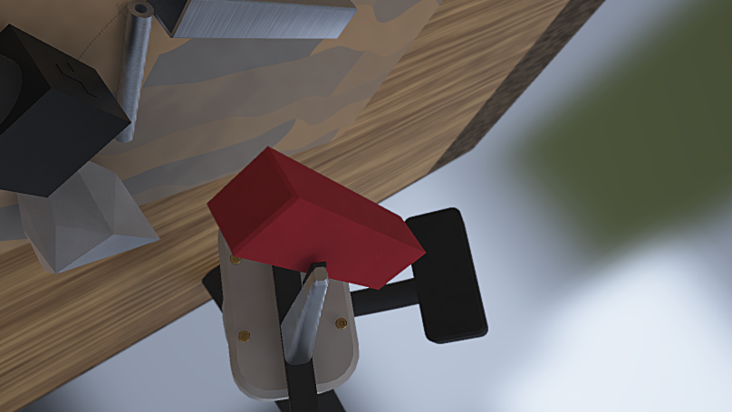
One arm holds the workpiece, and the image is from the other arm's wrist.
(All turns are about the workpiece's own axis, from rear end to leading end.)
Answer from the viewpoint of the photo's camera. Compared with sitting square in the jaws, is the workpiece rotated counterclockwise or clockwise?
counterclockwise

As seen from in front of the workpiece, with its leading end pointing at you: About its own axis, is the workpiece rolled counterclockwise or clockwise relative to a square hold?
counterclockwise

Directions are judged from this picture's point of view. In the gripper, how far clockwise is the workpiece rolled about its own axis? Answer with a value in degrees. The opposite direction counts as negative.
-23

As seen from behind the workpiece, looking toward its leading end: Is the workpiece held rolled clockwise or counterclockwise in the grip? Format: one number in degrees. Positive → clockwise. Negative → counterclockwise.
23
